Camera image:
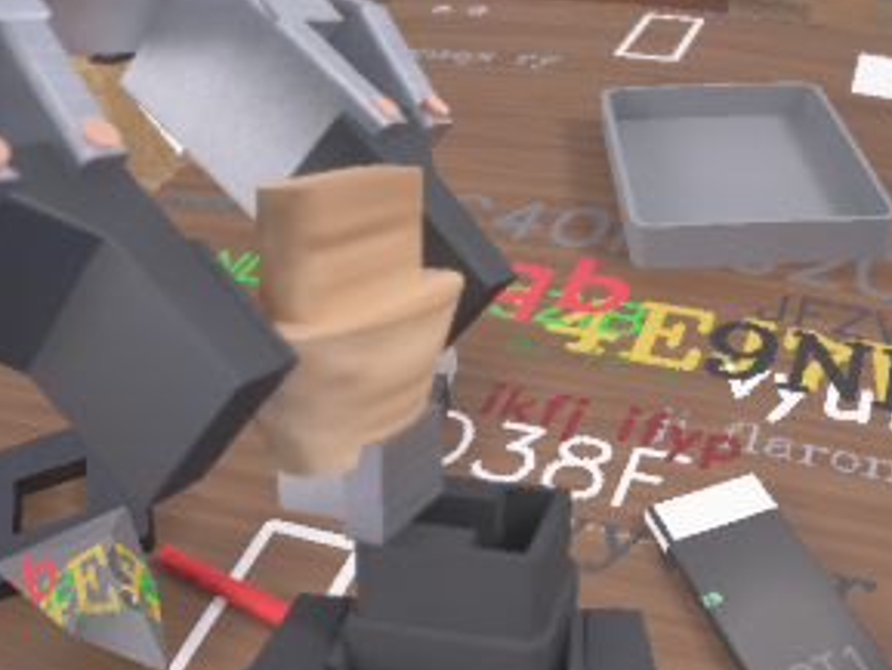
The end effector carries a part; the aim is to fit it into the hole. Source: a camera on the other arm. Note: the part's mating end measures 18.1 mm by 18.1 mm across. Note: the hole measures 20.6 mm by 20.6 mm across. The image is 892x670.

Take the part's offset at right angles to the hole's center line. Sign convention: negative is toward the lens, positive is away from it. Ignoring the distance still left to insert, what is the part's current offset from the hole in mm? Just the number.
-3.3
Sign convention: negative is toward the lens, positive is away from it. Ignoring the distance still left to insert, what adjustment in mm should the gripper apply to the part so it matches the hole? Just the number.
3.3
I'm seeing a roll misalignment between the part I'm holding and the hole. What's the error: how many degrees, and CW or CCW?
7° CW
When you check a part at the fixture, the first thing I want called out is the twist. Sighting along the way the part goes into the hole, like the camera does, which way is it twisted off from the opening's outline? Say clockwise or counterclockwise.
clockwise
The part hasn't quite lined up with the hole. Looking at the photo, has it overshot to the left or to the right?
It has overshot to the left.
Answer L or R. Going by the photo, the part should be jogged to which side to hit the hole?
R
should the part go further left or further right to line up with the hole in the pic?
further right
